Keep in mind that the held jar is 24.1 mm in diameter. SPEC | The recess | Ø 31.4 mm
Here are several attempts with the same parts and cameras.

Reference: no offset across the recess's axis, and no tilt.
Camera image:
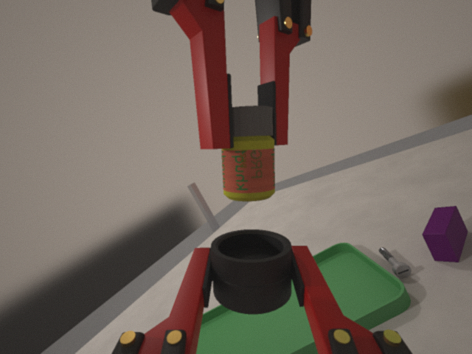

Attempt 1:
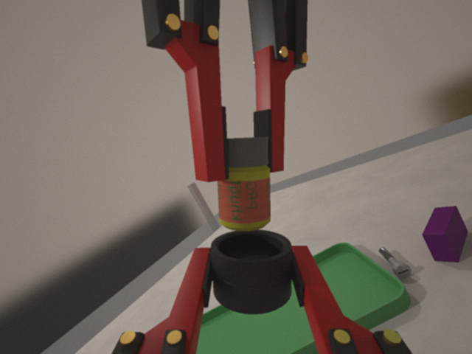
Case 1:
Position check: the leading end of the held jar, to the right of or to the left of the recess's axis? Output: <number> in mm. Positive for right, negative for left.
-2.4
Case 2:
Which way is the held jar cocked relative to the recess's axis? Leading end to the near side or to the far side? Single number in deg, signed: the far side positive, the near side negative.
0
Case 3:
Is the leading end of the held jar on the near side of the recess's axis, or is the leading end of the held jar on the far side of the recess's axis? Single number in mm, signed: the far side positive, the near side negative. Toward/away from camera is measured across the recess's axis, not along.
-1.9
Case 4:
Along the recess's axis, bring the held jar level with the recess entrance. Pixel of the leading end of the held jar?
(245, 245)
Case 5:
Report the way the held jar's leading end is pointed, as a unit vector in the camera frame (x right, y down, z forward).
[0.04, 0.99, 0.15]

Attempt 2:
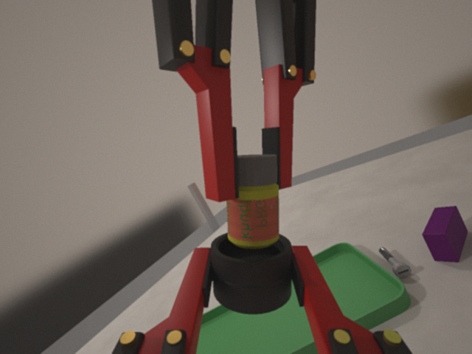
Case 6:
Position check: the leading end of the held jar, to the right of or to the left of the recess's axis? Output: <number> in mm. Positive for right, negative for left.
1.4
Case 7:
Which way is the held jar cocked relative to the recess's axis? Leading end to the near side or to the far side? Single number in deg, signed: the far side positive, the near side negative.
0
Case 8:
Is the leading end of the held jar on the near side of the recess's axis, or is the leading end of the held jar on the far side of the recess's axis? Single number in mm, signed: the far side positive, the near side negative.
-1.9
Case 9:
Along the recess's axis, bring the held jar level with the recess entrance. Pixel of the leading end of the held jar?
(253, 244)
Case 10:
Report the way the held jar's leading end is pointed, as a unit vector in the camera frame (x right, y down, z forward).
[0.04, 0.99, 0.15]

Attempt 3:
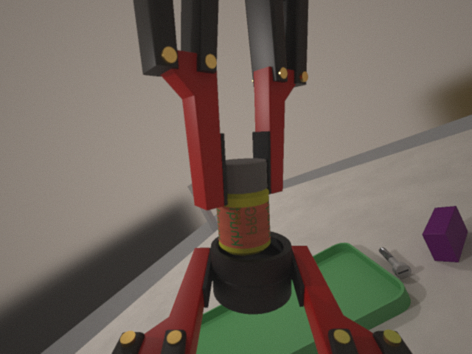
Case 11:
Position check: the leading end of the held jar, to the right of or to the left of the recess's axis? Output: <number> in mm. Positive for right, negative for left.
-2.7
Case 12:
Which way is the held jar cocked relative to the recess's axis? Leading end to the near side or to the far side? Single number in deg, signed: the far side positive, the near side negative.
2
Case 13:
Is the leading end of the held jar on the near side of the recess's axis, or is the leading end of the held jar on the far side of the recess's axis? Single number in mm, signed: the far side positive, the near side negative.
-3.2
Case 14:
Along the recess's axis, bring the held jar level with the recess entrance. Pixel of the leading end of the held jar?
(244, 246)
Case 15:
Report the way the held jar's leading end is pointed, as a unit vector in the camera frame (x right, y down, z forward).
[0.06, 0.98, 0.19]

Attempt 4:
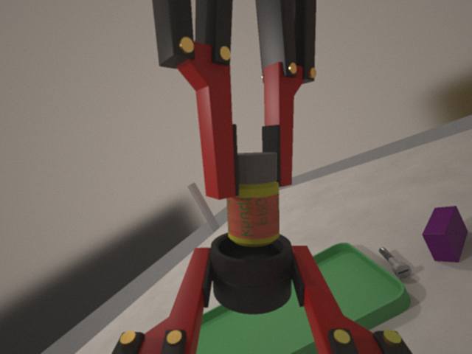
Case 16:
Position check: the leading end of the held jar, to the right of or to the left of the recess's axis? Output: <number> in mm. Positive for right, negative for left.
1.6
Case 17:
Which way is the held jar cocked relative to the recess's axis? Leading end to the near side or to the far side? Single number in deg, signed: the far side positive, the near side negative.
0
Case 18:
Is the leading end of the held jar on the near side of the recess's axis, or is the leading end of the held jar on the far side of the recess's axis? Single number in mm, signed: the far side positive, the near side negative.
-2.0
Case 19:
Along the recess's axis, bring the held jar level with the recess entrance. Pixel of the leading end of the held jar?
(253, 244)
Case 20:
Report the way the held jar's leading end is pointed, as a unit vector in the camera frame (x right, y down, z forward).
[0.04, 0.99, 0.15]

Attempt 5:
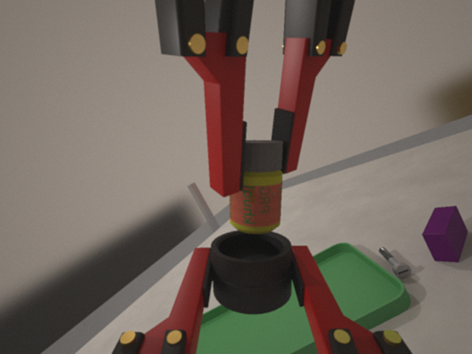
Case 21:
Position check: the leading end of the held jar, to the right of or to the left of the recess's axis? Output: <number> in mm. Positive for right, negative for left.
2.2
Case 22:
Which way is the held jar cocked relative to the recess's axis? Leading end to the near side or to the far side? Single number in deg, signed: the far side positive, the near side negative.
3
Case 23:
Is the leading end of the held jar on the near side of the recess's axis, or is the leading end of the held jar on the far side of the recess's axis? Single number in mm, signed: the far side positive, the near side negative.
0.3
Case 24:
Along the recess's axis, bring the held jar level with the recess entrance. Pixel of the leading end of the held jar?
(255, 242)
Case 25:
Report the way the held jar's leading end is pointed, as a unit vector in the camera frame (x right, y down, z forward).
[0.00, 0.98, 0.21]

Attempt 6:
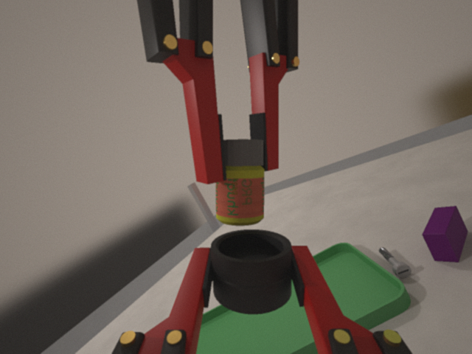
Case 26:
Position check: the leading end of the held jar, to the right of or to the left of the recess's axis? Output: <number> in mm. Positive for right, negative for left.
-4.9
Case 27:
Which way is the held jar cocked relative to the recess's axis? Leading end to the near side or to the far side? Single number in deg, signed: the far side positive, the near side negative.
-4
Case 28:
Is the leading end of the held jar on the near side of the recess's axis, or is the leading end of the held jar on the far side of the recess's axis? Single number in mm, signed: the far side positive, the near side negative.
6.1
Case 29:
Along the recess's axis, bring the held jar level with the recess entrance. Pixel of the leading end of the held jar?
(240, 238)
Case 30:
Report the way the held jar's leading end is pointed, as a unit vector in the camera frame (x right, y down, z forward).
[0.01, 1.00, 0.09]

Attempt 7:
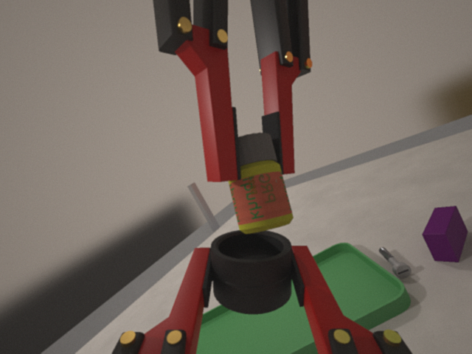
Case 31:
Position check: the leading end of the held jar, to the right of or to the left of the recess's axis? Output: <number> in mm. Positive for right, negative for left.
7.8
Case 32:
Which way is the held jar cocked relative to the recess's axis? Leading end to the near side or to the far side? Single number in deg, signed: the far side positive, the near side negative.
-16
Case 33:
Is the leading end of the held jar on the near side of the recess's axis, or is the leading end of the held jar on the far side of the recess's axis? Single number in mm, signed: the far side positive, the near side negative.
-9.6
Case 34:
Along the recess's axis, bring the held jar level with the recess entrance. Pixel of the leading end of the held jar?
(267, 252)
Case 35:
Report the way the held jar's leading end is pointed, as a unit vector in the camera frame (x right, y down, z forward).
[0.22, 0.96, -0.15]
